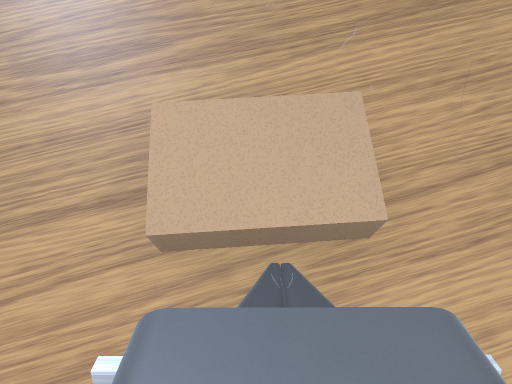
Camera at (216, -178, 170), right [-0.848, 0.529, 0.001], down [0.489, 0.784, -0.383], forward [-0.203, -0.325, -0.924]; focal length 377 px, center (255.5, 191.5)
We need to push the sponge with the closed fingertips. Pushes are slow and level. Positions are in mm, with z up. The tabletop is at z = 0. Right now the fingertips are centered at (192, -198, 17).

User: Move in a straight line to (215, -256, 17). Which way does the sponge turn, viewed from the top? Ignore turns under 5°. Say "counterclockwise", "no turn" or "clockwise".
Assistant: clockwise
